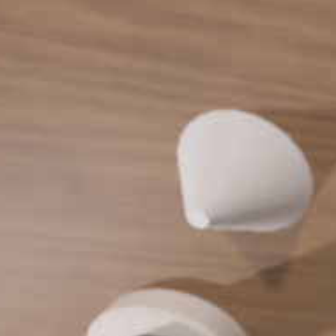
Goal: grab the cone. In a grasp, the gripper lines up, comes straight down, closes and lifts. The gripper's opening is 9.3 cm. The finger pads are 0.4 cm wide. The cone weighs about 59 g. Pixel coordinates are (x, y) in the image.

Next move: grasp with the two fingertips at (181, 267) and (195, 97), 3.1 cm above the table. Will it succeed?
No
